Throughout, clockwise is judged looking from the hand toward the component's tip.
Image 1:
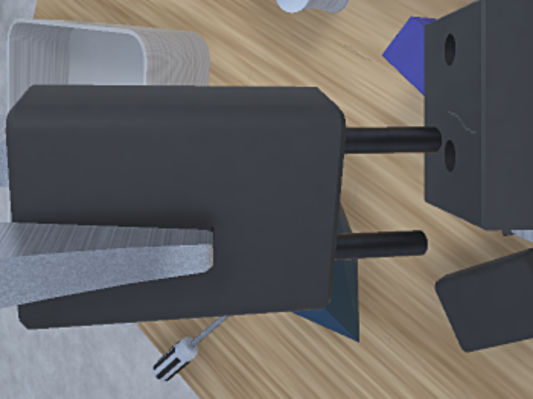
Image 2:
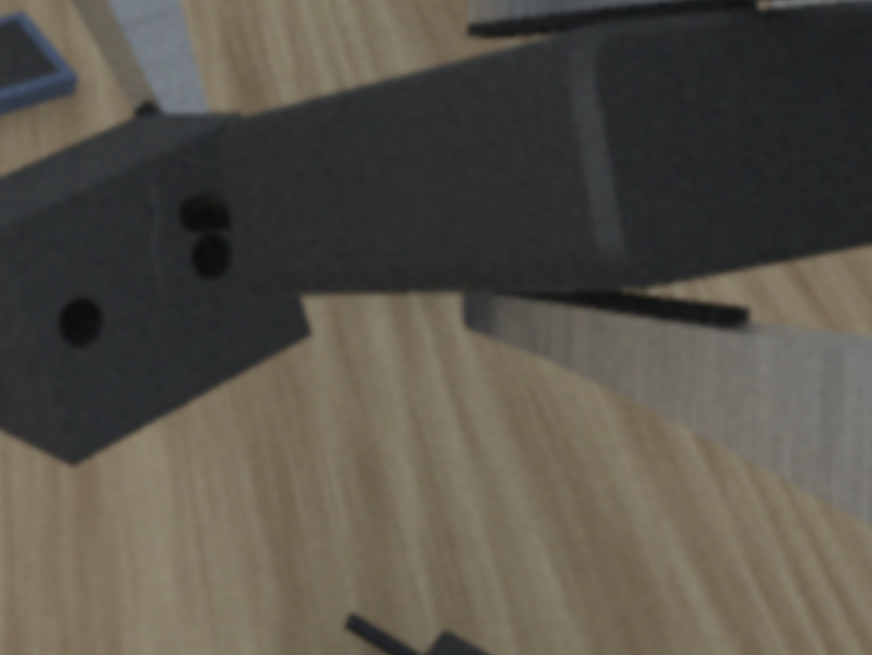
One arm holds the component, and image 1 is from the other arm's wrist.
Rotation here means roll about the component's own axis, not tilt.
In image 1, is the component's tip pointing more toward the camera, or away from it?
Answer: away
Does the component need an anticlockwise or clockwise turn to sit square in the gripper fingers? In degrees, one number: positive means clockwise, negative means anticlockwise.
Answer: 7.0
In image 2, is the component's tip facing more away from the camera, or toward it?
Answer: away
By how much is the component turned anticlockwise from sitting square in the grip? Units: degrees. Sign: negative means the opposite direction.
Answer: 7.0
